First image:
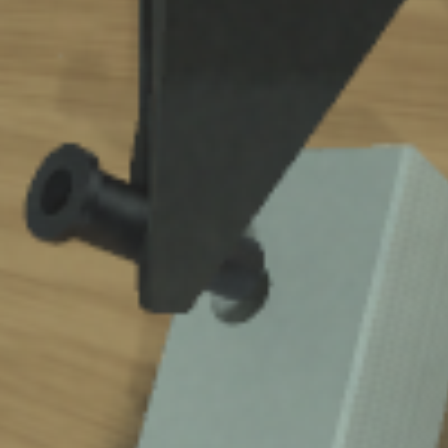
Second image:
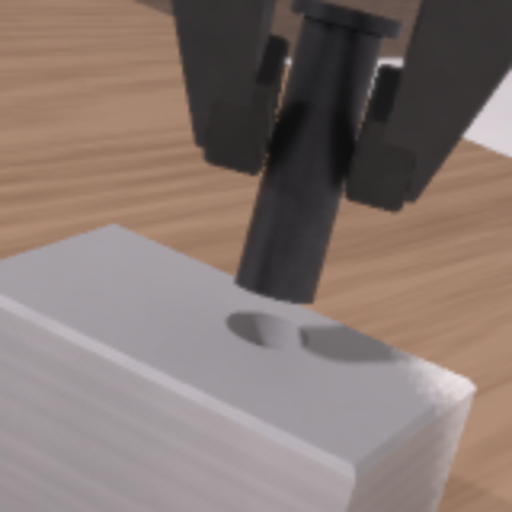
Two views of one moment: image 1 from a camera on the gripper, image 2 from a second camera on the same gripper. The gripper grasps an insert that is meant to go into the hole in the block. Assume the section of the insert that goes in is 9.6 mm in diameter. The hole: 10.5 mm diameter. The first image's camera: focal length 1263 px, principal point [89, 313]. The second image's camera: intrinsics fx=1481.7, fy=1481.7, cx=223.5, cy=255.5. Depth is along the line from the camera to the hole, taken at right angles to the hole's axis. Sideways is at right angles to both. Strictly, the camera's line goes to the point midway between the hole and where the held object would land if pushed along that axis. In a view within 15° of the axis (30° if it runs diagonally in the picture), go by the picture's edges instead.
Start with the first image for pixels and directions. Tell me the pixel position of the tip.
[239, 268]

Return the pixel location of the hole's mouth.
[239, 291]

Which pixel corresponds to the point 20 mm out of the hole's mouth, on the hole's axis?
[161, 240]

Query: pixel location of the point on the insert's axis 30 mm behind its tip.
[78, 201]

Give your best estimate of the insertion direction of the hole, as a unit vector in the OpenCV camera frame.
[0.62, 0.33, 0.71]

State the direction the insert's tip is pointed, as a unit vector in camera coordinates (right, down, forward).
[0.76, 0.27, 0.59]

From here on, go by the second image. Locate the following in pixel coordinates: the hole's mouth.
[267, 330]

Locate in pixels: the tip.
[273, 291]

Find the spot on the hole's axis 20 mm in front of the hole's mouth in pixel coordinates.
[307, 177]

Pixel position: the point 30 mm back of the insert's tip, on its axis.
[339, 40]

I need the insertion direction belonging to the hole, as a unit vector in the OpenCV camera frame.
[-0.22, 0.91, 0.35]

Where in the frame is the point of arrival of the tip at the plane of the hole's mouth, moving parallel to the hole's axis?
[260, 342]

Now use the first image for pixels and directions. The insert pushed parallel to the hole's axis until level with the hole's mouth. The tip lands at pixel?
[263, 284]

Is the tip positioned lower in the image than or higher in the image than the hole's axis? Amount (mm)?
Higher, 2.7 mm

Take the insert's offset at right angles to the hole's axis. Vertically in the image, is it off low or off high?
High

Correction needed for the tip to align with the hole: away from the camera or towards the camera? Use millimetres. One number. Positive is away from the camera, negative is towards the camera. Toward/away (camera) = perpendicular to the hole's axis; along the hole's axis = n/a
3.0

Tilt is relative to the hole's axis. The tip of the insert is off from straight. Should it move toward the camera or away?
away

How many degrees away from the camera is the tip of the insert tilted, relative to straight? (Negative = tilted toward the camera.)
-8°

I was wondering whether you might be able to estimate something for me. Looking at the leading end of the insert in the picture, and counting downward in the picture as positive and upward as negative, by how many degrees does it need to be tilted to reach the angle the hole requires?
+8°

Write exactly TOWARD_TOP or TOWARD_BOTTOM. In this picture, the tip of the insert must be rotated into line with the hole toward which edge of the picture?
TOWARD_BOTTOM

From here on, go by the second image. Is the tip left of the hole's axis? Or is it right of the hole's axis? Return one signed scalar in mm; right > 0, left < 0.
-0.4

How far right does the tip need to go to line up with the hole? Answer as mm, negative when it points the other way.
0.4
